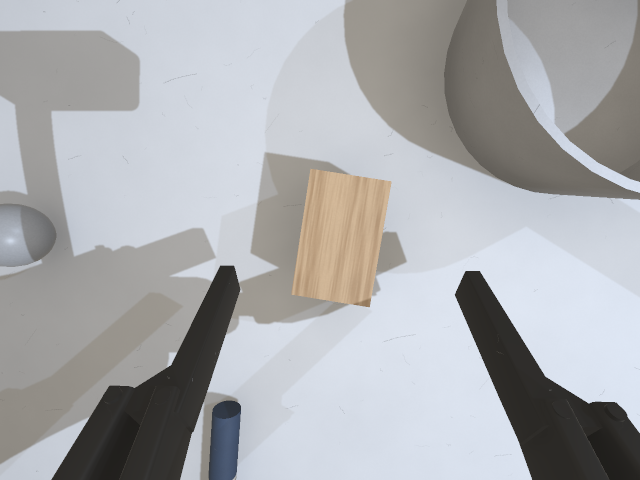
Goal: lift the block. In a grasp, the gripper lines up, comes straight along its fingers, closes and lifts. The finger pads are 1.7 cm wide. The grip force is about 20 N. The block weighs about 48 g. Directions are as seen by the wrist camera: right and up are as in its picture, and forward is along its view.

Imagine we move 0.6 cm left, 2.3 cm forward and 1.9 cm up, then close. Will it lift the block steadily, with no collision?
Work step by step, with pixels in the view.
Open fingertips: [239, 237] and [428, 241]
Their height above the table: 1.1 cm
Way in: clear.
The fingers overlap it by 3.8 cm from their tips.
Width at the pads: 4.0 cm
Once gripped, the pads press on it head-on.
Weight: about 48 g
Center of mass: [338, 236]
The pads can hold that.
Answer: Yes.
